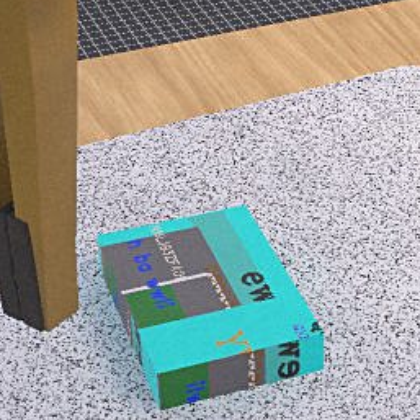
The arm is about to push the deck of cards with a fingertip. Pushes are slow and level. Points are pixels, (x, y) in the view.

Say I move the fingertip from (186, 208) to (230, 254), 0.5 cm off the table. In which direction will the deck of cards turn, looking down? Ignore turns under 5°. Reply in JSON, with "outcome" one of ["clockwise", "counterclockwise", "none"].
{"outcome": "clockwise"}
